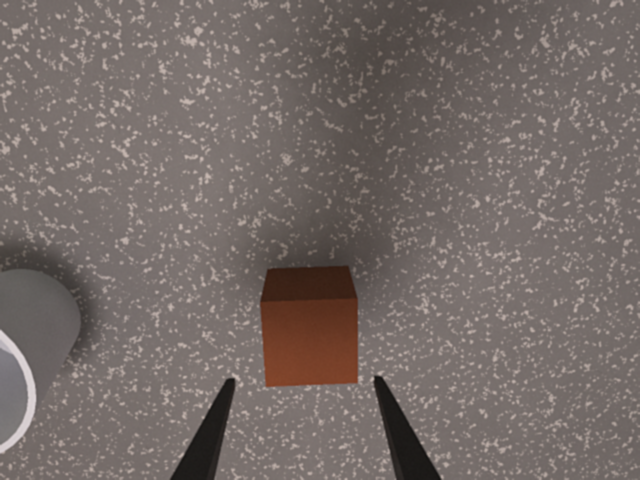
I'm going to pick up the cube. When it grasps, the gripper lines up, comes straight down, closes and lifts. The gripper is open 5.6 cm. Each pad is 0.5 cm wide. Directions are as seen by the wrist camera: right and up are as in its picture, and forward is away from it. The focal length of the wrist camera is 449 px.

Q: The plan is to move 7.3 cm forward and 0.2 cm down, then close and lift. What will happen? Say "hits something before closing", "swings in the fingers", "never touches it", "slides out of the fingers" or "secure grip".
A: secure grip
